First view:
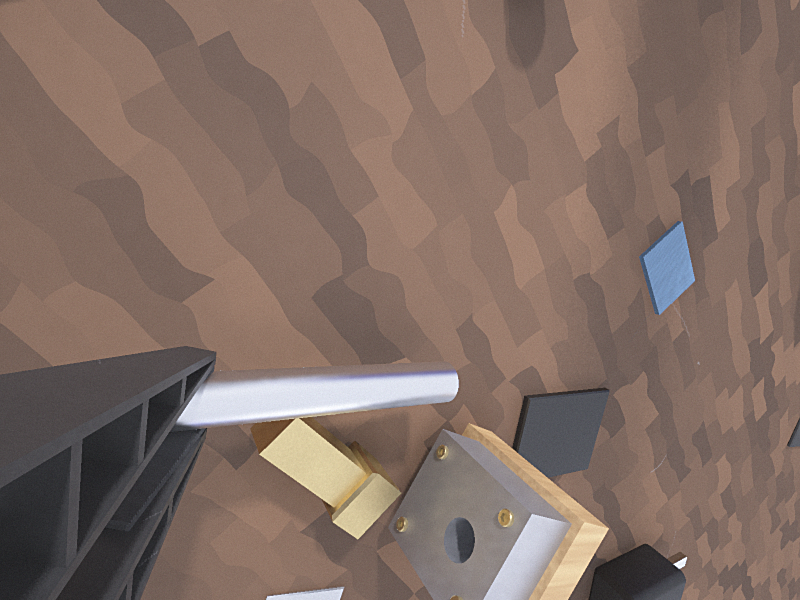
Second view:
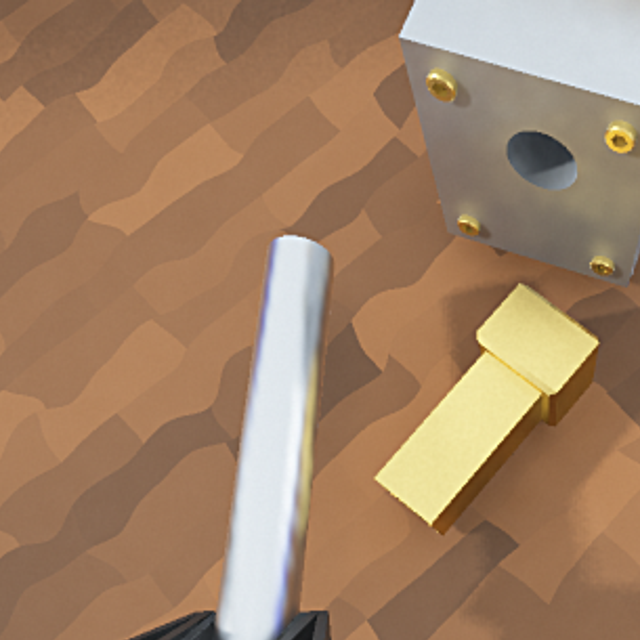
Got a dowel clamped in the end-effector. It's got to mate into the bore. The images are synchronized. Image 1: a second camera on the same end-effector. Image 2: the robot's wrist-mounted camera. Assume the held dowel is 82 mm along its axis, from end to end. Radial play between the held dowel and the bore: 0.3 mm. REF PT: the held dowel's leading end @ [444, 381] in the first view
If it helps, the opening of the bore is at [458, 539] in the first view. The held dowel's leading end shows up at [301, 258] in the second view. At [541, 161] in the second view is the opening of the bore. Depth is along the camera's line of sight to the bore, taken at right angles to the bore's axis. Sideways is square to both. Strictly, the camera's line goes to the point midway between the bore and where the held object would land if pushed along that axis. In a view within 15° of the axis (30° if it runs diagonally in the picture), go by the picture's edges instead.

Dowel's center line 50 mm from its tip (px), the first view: [268, 394]
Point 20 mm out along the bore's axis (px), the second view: [498, 272]
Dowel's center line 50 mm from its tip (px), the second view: [268, 533]
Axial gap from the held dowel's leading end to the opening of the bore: 21.3 mm
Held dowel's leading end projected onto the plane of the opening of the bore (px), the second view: [347, 157]
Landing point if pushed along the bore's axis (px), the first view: [494, 402]
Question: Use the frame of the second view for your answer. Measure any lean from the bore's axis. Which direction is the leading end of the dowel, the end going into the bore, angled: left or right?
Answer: left
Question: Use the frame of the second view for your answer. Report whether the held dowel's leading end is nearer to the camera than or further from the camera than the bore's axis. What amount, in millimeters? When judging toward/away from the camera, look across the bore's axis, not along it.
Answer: Further, 27.7 mm
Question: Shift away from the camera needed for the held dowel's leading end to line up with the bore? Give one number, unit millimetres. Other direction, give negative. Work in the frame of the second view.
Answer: -27.7
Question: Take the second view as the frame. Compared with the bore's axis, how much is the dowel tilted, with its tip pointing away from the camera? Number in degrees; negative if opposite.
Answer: 14
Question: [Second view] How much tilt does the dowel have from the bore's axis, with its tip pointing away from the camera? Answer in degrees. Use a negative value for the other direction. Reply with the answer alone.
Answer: 14
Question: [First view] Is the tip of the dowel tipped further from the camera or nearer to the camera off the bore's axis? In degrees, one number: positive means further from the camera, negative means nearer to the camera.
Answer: -1
